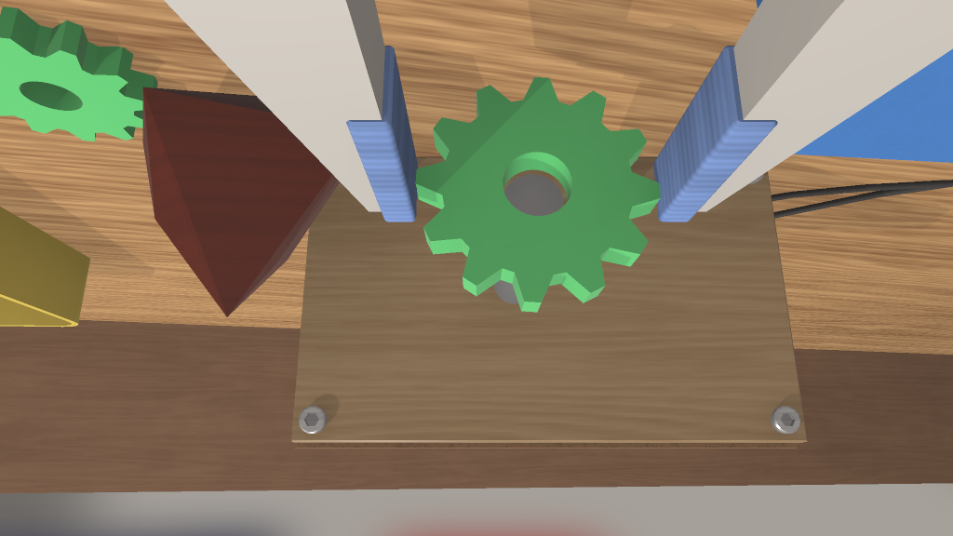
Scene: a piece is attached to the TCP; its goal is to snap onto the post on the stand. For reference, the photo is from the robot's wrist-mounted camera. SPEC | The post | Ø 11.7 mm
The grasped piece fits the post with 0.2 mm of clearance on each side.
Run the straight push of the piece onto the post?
Yes. It's lined up and straight, so guide it straight on.
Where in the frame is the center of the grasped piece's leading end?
[534, 199]
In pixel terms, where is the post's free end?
[532, 202]
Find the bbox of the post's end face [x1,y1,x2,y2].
[502, 174, 563, 231]
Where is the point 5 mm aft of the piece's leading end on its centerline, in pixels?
[536, 188]
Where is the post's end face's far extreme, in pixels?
[539, 174]
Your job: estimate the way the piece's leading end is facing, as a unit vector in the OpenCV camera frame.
[0.00, 0.29, 0.96]
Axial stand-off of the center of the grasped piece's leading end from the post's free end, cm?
0.2 cm
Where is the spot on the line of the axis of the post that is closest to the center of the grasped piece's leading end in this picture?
[533, 198]
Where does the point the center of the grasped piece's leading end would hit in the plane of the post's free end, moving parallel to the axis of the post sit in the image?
[533, 203]
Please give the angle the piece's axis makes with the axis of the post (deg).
0.0 degrees
